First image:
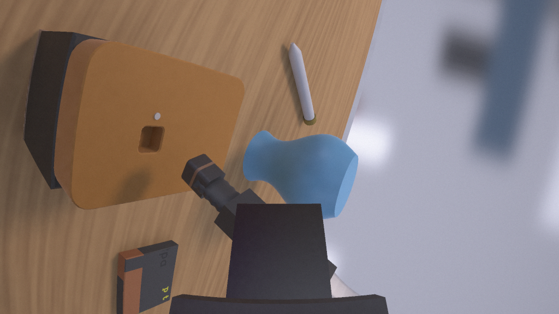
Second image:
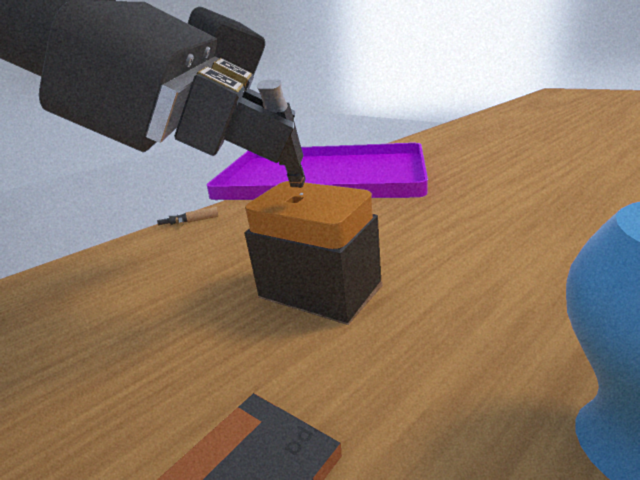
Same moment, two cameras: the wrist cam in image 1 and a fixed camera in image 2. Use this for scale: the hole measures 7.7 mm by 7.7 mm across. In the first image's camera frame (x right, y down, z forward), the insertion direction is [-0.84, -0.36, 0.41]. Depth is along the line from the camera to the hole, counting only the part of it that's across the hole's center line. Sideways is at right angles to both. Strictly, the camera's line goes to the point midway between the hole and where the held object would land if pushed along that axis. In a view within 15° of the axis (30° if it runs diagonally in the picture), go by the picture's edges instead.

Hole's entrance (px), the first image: (151, 140)
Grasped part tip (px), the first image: (192, 165)
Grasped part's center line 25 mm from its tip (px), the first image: (258, 229)
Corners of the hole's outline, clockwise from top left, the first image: (143, 126), (164, 127), (159, 152), (138, 153)
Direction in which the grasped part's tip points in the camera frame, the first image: [-0.73, -0.65, 0.20]
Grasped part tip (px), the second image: (298, 183)
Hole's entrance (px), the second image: (294, 199)
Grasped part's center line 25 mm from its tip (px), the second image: (287, 146)
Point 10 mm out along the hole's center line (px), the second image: (291, 182)
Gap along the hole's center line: 11.9 mm
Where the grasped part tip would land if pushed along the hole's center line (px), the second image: (301, 203)
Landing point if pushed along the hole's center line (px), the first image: (166, 150)
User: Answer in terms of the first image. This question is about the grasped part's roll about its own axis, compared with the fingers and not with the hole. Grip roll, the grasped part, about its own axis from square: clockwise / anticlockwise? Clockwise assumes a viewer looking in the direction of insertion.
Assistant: Clockwise
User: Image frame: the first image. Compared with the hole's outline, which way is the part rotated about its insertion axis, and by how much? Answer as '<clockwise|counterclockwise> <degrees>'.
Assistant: counterclockwise 14
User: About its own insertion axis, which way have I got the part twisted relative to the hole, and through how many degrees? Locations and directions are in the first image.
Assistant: Counterclockwise, through 14 degrees.
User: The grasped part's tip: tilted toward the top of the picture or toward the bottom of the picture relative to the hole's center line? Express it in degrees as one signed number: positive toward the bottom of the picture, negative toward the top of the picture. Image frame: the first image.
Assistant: -16
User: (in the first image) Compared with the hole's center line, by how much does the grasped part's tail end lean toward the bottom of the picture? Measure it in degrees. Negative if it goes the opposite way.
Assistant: +16
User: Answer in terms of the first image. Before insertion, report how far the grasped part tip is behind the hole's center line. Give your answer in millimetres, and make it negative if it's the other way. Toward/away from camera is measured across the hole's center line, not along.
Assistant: +7.4
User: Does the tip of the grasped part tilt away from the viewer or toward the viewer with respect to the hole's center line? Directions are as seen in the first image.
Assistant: Toward
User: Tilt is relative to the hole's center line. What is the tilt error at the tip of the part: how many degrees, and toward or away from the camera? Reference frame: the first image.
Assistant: 15° toward the camera
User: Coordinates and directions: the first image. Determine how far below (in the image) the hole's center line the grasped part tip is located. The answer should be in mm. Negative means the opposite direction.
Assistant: +0.3
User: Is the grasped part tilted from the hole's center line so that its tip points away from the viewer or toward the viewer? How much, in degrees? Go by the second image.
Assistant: Away, 21 degrees
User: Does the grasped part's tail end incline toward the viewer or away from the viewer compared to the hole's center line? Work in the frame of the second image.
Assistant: Toward
